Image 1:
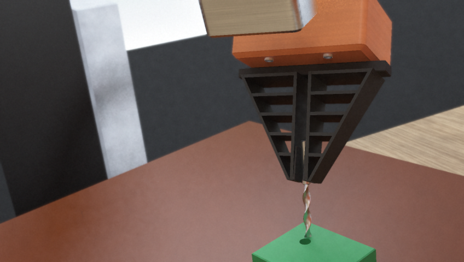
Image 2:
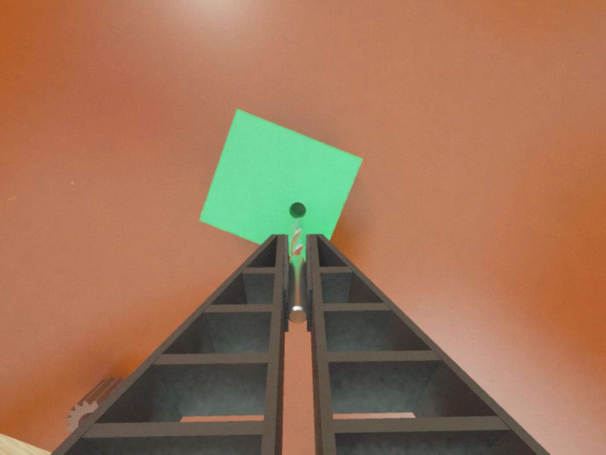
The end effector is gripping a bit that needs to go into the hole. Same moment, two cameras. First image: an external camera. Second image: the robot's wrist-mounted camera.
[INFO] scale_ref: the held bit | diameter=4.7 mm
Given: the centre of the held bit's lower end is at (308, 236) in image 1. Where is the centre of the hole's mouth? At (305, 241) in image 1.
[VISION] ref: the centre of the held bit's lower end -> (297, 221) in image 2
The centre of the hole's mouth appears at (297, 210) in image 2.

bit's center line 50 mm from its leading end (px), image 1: (304, 148)
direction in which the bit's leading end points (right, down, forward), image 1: [0.05, 1.00, 0.09]
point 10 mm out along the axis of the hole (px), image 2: (296, 213)
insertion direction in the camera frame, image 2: [0.04, -0.15, 0.99]
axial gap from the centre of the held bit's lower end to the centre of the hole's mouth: 1 mm
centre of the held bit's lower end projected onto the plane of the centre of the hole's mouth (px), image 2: (297, 221)
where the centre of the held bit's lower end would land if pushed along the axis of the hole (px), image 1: (308, 237)

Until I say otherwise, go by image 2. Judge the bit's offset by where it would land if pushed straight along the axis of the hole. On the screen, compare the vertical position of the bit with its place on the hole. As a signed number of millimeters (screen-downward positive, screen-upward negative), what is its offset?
+4 mm

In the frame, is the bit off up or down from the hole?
down

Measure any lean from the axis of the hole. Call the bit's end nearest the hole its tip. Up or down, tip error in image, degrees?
Up 15°

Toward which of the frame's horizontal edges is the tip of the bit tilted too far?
Toward the top edge

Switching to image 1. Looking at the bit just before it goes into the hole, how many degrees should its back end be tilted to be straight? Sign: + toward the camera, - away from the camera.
+15°

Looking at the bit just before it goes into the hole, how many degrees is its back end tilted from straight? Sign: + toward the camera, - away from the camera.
-15°
